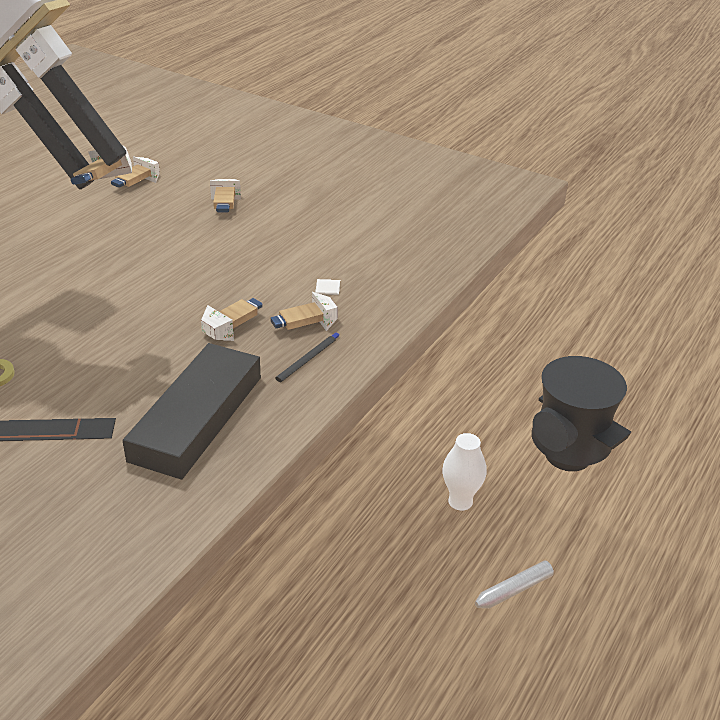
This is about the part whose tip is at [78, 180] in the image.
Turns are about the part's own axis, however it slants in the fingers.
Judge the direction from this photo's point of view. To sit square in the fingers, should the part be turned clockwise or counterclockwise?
counterclockwise
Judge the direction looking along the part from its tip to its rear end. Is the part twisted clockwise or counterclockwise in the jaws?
clockwise
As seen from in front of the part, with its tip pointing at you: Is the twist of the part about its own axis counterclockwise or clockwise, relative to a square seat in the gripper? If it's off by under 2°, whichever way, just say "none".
clockwise
